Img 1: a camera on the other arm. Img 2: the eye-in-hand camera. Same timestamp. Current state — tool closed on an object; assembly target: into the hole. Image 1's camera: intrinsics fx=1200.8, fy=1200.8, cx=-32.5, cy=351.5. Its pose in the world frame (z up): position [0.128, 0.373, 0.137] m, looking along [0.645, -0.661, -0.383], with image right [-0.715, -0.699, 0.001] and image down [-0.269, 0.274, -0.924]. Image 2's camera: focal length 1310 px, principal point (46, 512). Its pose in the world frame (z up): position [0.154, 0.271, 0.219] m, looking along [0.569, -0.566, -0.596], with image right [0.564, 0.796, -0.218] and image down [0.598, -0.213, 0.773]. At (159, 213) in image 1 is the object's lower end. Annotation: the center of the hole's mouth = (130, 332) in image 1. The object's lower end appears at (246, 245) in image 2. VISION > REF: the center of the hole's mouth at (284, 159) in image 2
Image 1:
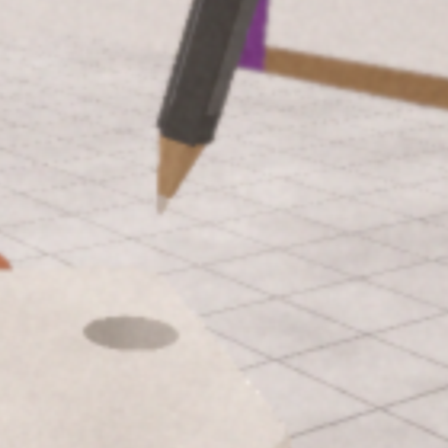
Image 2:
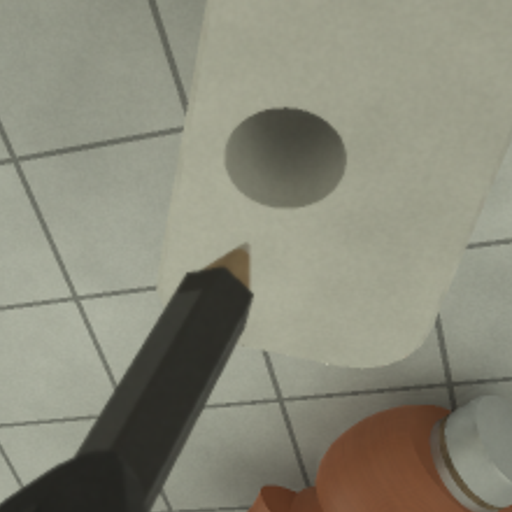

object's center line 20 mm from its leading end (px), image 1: (191, 109)
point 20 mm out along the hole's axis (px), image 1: (136, 232)
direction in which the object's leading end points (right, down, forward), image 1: [-0.19, 0.83, 0.52]
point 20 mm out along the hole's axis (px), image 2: (269, 246)
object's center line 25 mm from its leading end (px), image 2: (194, 338)
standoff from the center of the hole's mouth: 24.4 mm
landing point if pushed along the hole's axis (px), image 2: (267, 139)
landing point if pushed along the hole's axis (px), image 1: (151, 338)
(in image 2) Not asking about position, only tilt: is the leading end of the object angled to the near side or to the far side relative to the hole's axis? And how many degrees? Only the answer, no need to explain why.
11.0° to the far side
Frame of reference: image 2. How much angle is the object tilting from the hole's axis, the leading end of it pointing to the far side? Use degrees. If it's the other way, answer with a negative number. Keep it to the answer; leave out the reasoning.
11.0
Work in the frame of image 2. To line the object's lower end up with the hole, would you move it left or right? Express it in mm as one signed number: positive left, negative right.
-3.1
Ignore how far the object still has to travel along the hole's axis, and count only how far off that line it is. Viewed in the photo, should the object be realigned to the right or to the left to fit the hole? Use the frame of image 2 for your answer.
Right
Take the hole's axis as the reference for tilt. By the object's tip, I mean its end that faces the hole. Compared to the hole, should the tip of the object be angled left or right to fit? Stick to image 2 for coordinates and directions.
Left.
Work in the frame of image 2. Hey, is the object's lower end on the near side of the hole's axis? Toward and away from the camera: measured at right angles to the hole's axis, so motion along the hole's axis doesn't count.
yes
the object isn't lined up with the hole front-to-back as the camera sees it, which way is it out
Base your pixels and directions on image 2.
forward, toward the camera
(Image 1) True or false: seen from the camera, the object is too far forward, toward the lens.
True
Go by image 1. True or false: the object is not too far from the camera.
True
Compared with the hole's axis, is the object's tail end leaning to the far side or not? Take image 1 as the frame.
no
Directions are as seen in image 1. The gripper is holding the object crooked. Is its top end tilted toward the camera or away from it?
toward
